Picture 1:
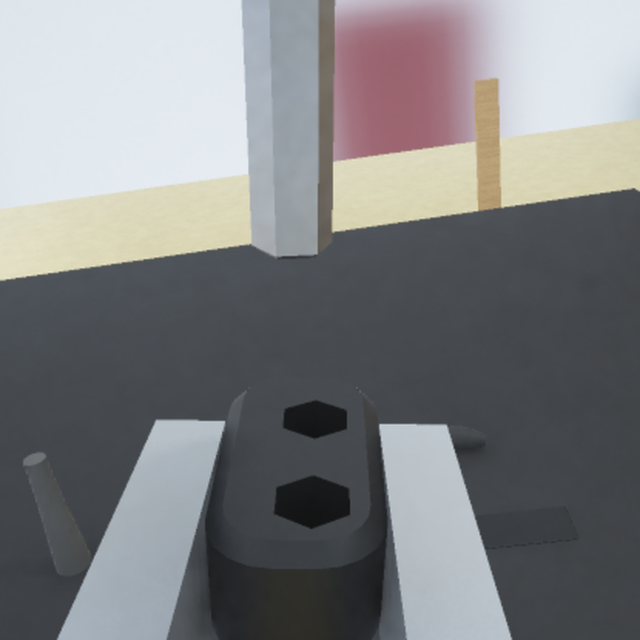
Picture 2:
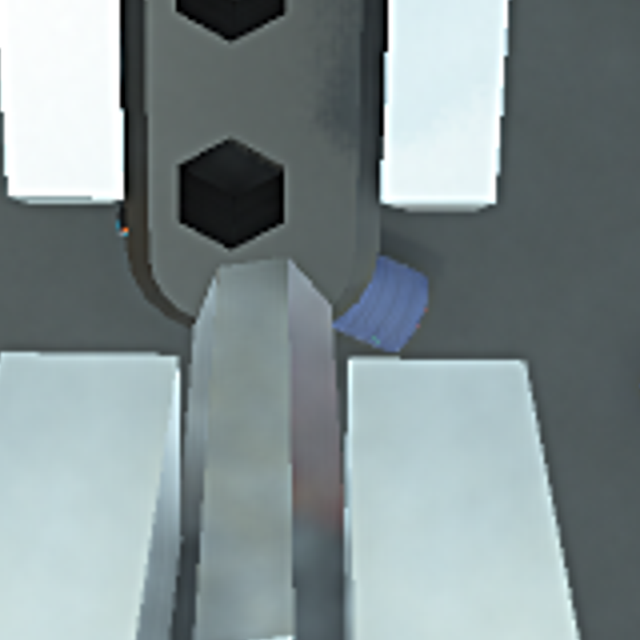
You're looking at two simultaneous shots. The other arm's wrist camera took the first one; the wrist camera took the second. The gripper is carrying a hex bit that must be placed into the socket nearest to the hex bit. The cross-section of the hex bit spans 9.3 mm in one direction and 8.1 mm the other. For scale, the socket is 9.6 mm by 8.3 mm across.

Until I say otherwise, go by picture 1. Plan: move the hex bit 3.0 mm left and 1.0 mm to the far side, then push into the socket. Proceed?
No. That move goes the wrong way. Roll the hex bit 20 deg counterclockwise, as seen from its tail end. Move the hex bit 3.0 mm right and 1.0 mm to the far side. Then push it straight in.
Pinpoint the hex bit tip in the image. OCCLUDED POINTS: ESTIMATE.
(292, 247)
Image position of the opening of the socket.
(315, 418)
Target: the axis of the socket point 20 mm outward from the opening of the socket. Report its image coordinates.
(317, 275)
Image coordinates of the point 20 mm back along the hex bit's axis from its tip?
(289, 62)
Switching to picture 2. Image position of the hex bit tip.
(262, 312)
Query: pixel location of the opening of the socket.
(231, 194)
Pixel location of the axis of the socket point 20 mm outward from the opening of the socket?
(221, 303)
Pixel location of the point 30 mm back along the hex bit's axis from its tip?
(260, 549)
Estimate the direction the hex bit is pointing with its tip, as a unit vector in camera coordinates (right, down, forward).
[-0.05, -0.39, 0.92]
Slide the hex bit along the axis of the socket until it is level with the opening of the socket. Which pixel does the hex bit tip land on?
(268, 181)
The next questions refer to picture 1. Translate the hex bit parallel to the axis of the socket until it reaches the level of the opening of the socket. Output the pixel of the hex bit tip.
(292, 422)
